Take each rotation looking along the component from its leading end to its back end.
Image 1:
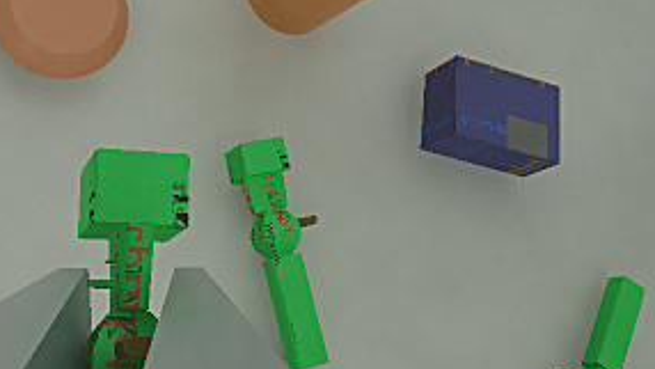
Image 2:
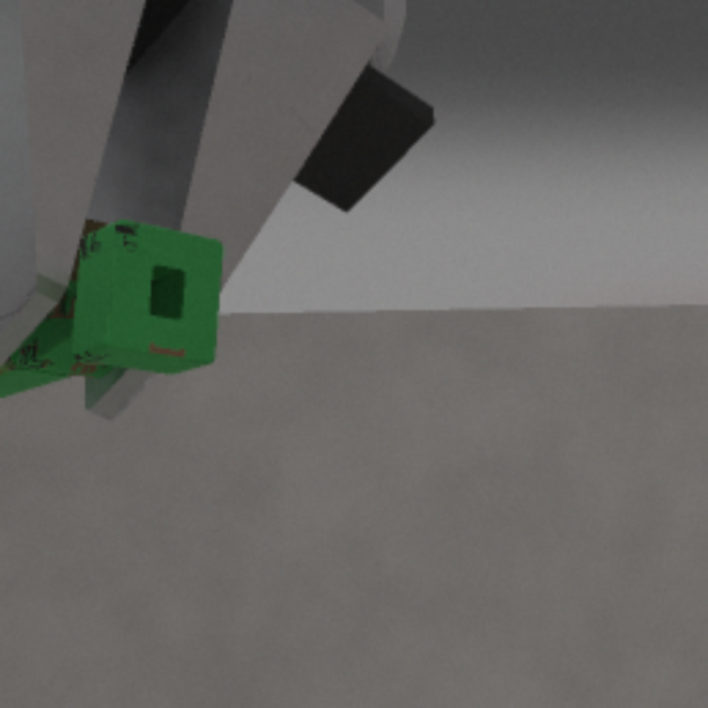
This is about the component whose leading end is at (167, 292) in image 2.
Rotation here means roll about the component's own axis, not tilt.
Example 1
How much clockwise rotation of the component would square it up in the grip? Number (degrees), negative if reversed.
+18

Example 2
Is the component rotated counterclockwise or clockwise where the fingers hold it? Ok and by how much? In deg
18 degrees counterclockwise
